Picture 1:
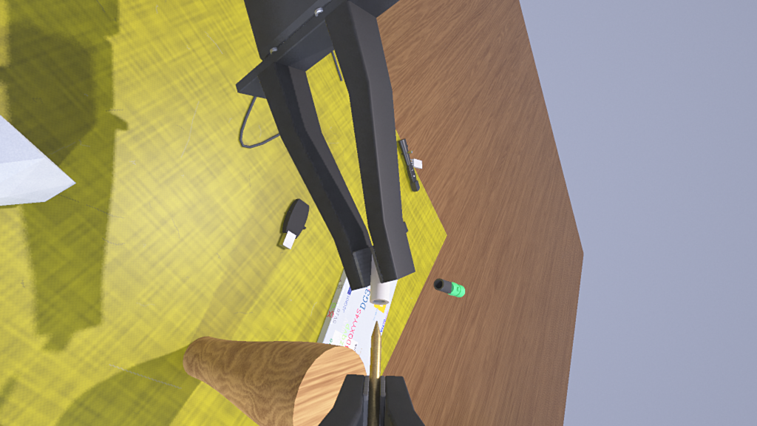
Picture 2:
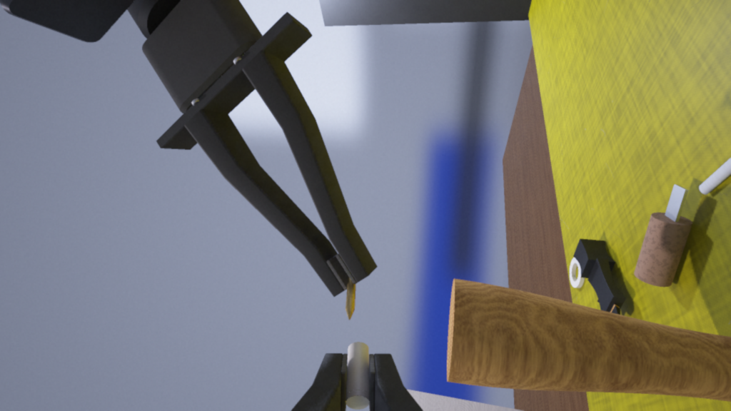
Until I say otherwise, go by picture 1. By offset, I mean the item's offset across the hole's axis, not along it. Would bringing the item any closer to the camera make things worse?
Yes
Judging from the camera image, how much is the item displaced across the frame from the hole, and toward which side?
0.8 mm toward the left
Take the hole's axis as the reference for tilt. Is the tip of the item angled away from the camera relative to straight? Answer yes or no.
no
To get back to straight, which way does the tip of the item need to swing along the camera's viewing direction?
Away from the camera
